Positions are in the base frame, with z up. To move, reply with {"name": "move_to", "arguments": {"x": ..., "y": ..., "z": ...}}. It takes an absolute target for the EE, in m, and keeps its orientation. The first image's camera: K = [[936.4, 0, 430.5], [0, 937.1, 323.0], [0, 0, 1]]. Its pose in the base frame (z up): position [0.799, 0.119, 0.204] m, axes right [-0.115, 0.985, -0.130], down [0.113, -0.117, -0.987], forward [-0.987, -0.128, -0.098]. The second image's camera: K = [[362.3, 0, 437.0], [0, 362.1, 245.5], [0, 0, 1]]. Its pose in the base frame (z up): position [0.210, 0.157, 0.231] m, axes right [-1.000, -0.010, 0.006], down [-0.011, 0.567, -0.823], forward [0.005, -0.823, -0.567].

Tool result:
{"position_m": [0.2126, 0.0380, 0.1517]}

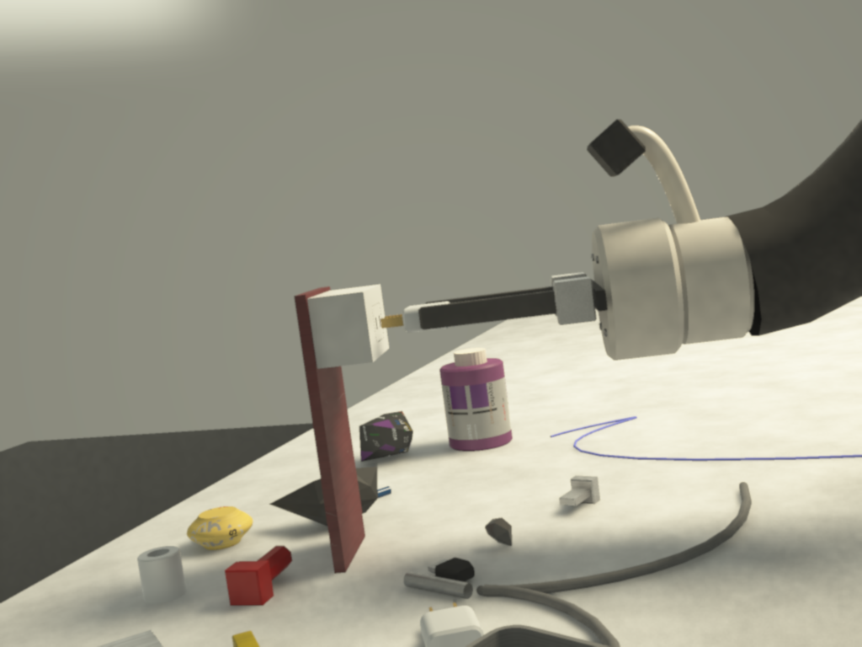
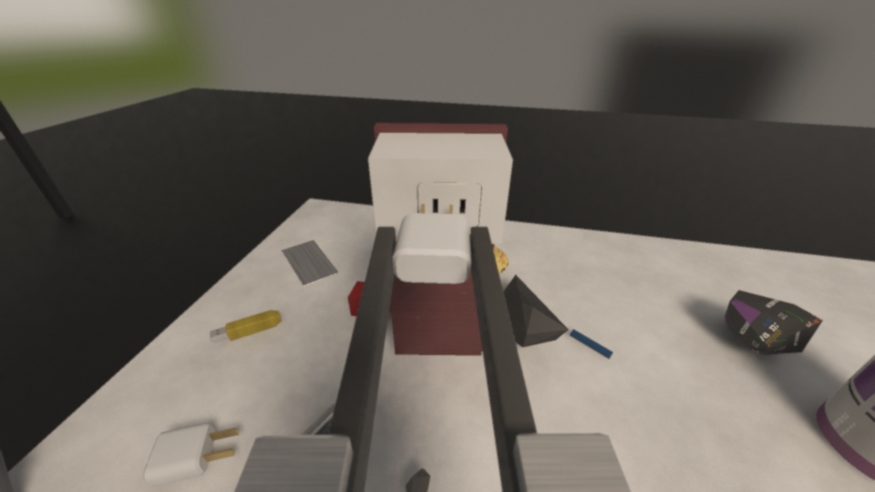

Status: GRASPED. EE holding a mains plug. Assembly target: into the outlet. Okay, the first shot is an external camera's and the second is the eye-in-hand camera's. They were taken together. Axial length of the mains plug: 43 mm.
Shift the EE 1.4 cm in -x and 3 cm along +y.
{"name": "move_to", "arguments": {"x": 0.1986, "y": 0.0680, "z": 0.1517}}
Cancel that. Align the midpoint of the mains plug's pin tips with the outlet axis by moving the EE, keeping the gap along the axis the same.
{"name": "move_to", "arguments": {"x": 0.2071, "y": 0.0380, "z": 0.1515}}
